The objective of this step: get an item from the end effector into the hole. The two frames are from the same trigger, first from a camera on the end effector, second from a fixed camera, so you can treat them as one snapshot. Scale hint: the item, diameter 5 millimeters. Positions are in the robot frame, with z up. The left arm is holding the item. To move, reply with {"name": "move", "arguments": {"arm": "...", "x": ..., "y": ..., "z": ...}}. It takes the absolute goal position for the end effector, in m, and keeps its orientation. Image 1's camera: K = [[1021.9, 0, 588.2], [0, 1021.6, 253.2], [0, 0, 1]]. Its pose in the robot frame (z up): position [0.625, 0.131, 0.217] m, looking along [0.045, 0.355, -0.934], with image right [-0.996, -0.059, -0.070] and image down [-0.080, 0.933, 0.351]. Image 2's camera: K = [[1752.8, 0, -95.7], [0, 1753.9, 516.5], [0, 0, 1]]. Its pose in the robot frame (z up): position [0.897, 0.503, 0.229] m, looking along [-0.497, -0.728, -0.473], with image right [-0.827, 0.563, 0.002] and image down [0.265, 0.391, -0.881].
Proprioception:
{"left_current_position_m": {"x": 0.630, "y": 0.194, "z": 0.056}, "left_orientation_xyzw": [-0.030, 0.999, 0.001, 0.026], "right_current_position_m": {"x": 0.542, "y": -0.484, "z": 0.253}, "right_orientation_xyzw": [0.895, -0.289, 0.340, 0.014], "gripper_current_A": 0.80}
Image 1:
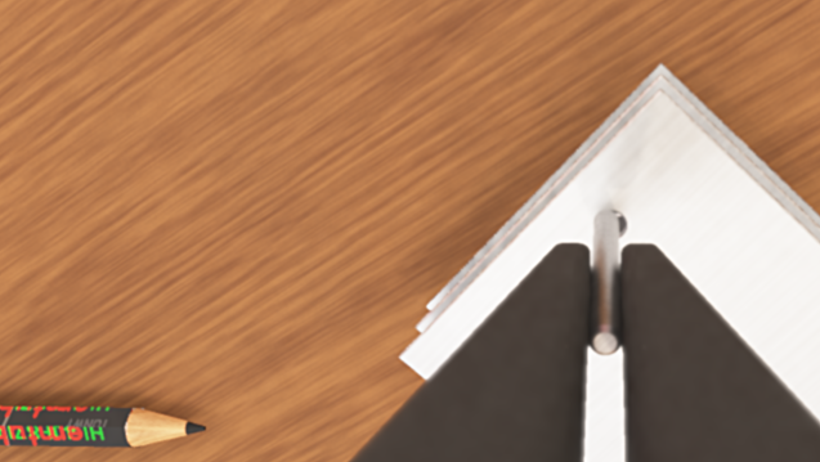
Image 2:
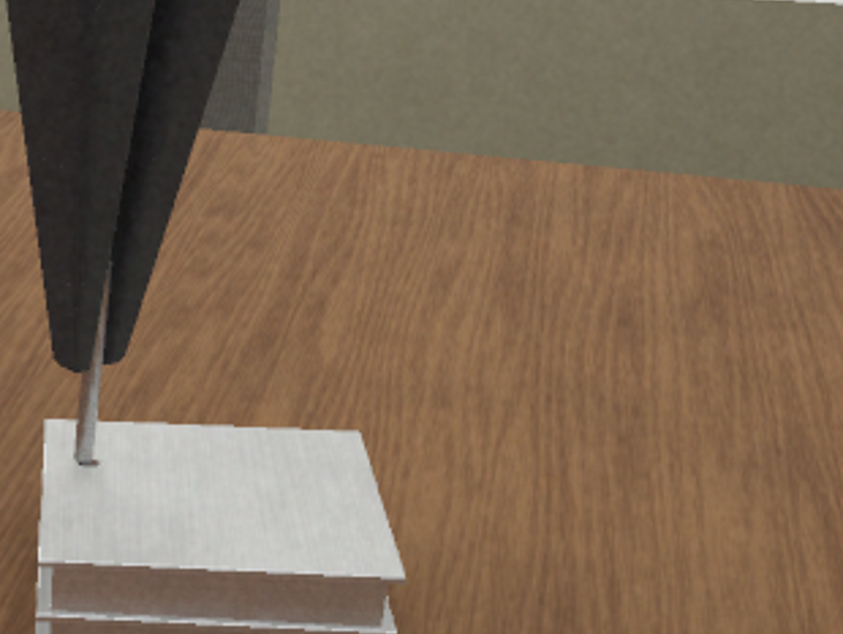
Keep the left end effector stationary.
{"name": "move", "arguments": {"arm": "left", "x": 0.630, "y": 0.194, "z": 0.056}}

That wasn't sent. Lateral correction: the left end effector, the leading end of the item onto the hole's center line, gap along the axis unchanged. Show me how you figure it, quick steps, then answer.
Now at {"x": 0.630, "y": 0.194, "z": 0.056}
Move by {"x": -0.001, "y": 0.001, "z": 0.000}
x: 0.630 - 0.001 = 0.629
y: 0.194 + 0.001 = 0.195
z: 0.056 + 0.000 = 0.056
=> {"name": "move", "arguments": {"arm": "left", "x": 0.629, "y": 0.195, "z": 0.056}}
